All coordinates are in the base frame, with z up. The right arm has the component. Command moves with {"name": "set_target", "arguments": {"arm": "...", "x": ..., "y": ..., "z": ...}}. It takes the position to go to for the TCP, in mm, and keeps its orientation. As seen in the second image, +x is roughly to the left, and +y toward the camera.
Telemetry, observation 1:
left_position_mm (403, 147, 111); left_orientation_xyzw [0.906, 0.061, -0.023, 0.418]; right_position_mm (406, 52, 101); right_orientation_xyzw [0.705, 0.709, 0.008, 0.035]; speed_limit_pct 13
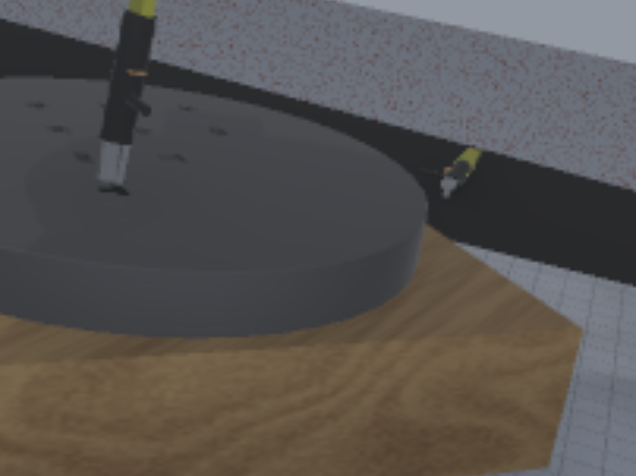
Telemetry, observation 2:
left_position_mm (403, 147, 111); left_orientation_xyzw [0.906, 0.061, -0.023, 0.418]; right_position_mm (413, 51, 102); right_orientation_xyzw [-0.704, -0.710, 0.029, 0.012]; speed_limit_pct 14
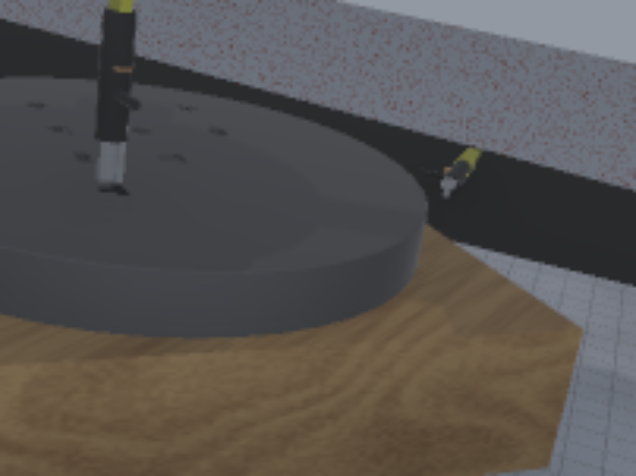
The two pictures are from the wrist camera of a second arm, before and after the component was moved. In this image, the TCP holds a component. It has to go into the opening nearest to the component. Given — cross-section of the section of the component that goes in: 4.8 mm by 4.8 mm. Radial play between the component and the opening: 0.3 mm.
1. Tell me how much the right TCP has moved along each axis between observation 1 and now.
(7, -1, 1)

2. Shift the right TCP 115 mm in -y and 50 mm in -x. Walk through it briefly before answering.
Now at (413, 51, 102)
Move by (-50, -115, 0)
x: 413 - 50 = 363
y: 51 - 115 = -64
z: 102 + 0 = 102
Final answer: {"name": "set_target", "arguments": {"arm": "right", "x": 363, "y": -64, "z": 102}}

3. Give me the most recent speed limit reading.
14%
